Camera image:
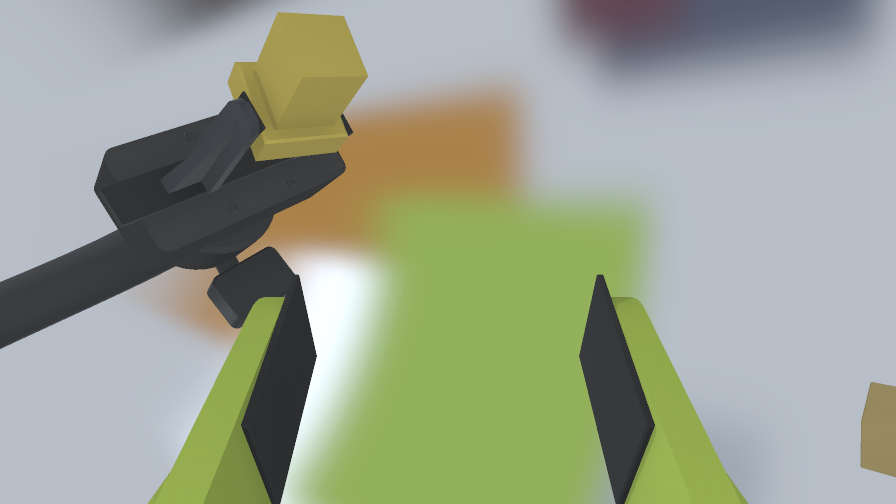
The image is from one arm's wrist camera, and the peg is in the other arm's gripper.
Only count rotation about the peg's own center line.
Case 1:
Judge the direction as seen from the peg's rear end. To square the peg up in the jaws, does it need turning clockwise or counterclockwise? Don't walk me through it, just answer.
Clockwise

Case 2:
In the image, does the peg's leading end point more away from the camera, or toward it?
Toward

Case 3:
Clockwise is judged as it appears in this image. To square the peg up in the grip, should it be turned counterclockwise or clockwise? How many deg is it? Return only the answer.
15 degrees counterclockwise
